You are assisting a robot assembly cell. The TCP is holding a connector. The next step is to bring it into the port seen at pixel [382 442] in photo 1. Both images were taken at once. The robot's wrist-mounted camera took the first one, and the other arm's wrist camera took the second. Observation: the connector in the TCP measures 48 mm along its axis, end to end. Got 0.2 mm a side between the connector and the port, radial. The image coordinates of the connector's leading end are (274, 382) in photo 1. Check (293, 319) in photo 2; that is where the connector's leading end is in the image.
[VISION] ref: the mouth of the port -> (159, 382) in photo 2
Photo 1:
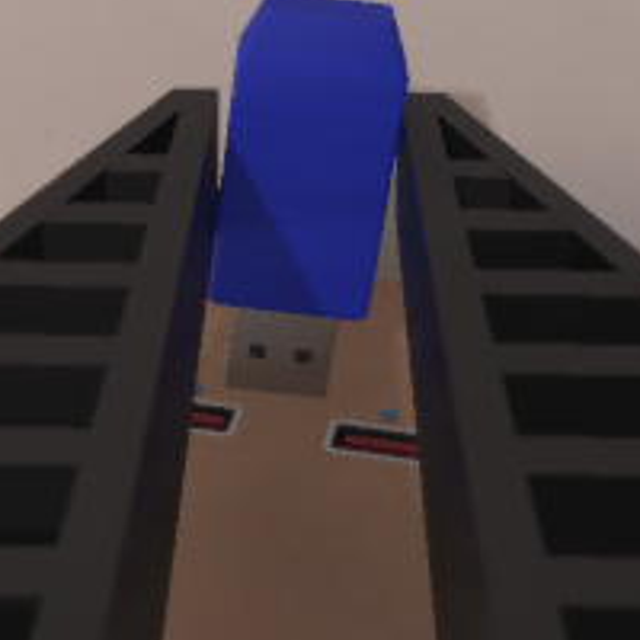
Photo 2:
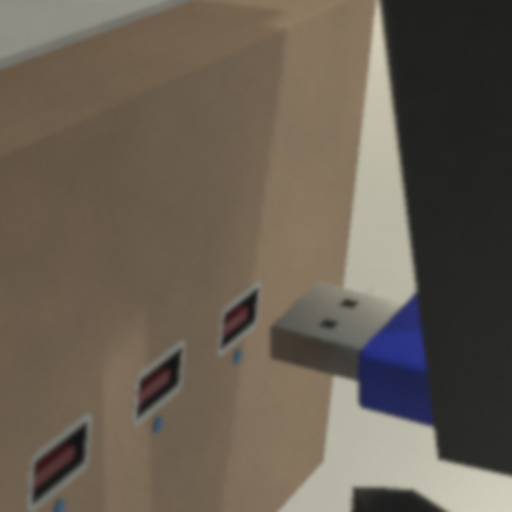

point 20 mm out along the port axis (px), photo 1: (388, 301)
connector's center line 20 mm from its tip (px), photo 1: (296, 235)
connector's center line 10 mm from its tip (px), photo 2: (373, 339)
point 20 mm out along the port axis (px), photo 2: (327, 421)
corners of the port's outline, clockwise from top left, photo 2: (138, 379), (182, 345), (179, 384), (135, 420)
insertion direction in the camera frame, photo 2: [-0.88, -0.21, 0.42]
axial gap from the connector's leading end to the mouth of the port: 11.1 mm
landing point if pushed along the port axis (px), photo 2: (204, 301)
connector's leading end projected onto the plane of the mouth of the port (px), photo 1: (274, 460)

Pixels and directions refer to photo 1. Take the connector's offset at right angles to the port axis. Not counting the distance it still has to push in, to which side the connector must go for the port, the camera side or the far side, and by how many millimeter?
To the far side, 4.0 mm.

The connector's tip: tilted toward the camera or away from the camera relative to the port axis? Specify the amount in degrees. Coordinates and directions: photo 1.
1° away

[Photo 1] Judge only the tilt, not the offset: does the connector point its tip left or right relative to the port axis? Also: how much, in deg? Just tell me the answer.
7° left

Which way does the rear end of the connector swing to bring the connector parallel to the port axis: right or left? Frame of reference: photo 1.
left

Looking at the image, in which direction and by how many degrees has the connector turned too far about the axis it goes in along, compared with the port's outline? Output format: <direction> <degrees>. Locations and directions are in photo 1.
counterclockwise 11

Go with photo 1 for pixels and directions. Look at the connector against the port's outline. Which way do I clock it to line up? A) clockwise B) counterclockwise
A
